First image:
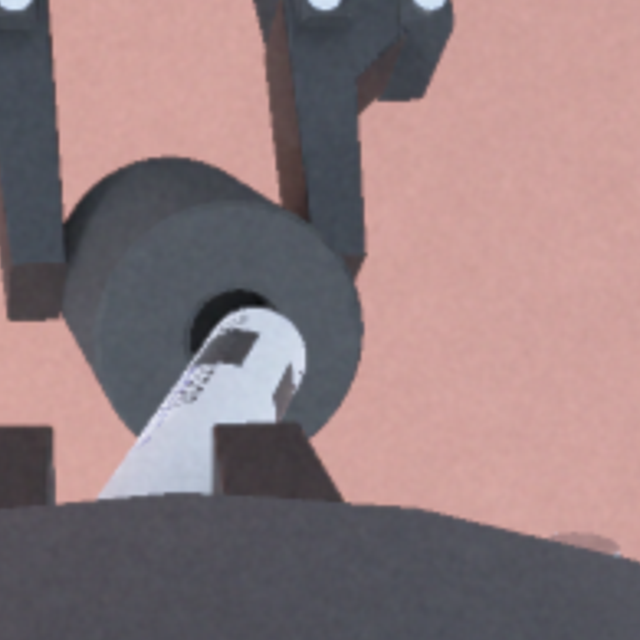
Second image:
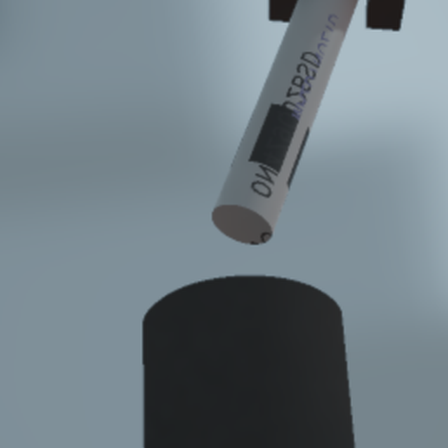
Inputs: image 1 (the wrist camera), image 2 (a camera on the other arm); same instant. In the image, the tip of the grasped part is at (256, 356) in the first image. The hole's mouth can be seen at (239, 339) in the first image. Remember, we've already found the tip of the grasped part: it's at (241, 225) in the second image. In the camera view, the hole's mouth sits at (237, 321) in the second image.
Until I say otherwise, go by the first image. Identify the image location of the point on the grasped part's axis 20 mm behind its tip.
(225, 410)
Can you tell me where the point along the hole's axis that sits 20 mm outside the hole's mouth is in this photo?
(276, 377)
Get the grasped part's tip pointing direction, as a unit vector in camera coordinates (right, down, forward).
[0.13, -0.23, 0.97]
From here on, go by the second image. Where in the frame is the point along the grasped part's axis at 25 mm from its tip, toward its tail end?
(284, 114)
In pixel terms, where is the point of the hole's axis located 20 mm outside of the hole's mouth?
(232, 216)
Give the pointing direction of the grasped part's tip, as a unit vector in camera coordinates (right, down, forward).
[-0.27, 0.86, -0.44]
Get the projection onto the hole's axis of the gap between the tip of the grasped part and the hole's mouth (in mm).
17
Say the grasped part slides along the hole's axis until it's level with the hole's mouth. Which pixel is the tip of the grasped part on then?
(246, 316)
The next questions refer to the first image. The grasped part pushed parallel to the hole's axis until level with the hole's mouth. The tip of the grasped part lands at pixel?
(226, 325)
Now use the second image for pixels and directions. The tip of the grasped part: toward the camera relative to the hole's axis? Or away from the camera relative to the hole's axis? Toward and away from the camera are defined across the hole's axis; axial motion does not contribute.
toward
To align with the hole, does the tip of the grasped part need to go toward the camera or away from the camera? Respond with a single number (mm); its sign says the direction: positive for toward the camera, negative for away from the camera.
-2
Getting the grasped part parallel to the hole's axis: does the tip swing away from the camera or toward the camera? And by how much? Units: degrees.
3° away
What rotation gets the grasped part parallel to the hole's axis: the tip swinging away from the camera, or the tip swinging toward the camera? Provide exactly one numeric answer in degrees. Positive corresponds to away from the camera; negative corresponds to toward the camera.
3
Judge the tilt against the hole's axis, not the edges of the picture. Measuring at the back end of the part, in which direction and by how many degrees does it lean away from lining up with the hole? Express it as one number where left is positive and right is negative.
-20°
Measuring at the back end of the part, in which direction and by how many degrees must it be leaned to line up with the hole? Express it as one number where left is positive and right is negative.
+20°
